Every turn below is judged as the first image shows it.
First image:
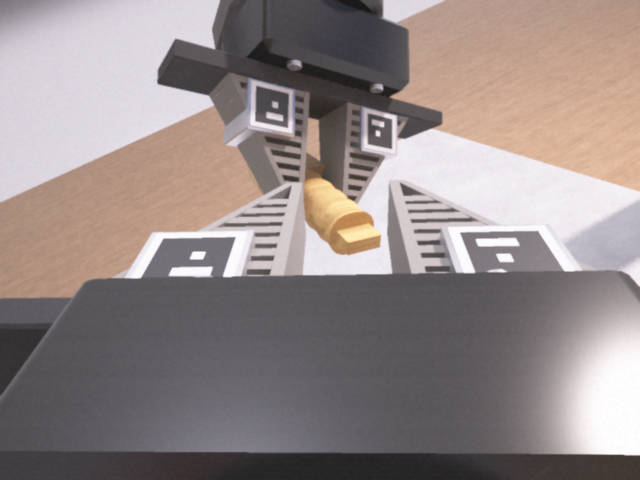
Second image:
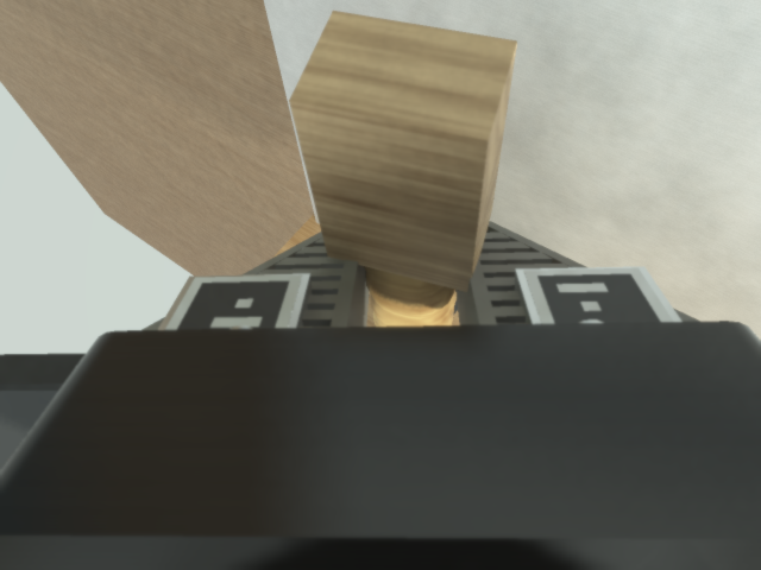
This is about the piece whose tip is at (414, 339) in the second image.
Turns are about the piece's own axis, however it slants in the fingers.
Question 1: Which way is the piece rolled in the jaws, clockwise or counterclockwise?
Counterclockwise

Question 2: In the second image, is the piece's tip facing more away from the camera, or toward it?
Away

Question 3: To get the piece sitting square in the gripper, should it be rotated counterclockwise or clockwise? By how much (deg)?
Clockwise, 17.2 deg
